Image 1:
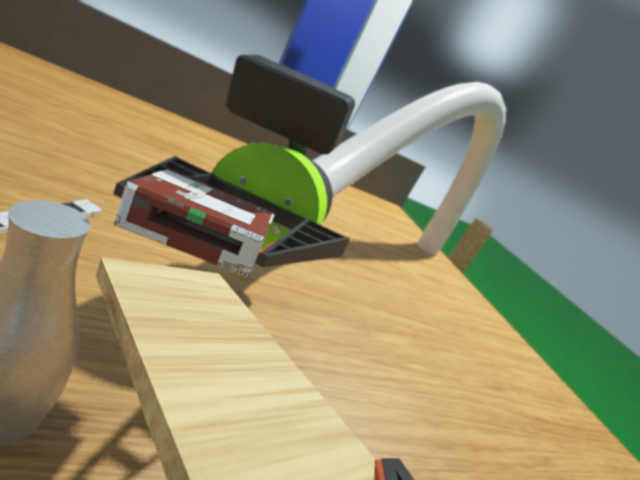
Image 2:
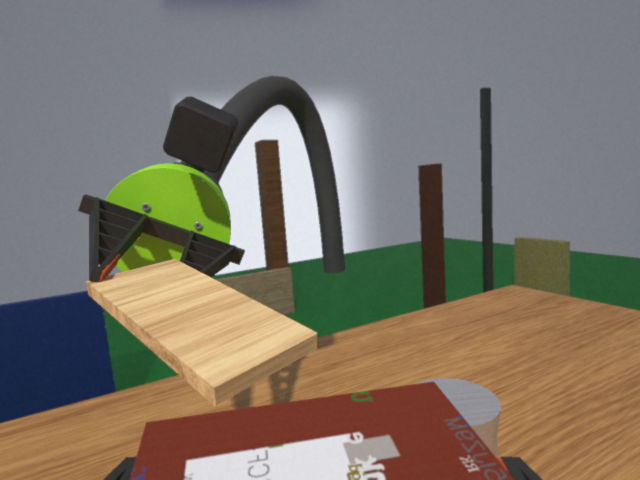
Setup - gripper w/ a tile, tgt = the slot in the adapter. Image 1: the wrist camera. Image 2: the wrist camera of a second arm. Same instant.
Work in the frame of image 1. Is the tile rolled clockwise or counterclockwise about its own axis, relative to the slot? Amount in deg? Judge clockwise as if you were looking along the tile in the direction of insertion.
0 deg

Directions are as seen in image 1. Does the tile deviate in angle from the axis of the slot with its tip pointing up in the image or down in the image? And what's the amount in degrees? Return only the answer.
Up, 10 deg

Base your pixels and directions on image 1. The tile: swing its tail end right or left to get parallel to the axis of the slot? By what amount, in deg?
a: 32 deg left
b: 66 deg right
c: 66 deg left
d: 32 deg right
a

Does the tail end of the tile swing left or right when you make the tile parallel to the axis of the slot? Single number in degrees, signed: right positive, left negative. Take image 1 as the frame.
-32

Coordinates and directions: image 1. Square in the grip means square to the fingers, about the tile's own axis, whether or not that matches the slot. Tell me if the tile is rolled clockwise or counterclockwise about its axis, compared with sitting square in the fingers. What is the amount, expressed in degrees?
Clockwise, 28 deg

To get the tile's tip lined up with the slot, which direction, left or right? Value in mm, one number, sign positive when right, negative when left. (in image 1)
2

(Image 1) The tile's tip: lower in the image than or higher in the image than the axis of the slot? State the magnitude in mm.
Lower, 6 mm

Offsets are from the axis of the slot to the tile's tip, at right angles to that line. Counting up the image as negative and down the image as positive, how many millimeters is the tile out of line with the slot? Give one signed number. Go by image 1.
+6 mm

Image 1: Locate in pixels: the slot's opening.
(195, 230)

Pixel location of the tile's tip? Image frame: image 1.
(162, 274)

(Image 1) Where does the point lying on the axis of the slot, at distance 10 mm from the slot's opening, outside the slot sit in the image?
(189, 236)

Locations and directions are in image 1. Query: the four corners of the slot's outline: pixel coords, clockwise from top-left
(151, 204), (243, 242), (238, 255), (146, 219)

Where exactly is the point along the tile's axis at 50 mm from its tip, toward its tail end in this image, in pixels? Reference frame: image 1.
(218, 364)

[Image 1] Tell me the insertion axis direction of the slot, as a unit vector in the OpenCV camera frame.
[-0.04, -0.27, 0.96]

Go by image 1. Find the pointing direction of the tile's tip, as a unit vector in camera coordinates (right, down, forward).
[-0.56, -0.39, 0.73]

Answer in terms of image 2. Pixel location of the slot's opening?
(289, 429)

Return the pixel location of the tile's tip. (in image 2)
(271, 366)

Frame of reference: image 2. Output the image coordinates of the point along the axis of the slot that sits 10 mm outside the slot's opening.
(283, 400)

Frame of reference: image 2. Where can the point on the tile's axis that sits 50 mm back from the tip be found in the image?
(187, 310)

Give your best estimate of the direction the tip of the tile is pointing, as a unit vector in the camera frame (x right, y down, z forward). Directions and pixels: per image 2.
[0.73, 0.23, -0.65]

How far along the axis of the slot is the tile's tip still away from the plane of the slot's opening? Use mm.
36 mm

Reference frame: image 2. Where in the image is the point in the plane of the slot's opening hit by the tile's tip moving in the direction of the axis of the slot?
(288, 455)

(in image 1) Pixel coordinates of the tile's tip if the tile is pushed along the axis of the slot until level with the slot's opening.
(191, 245)

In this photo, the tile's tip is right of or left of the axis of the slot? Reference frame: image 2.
Left

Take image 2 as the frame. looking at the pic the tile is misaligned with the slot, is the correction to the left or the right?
to the right
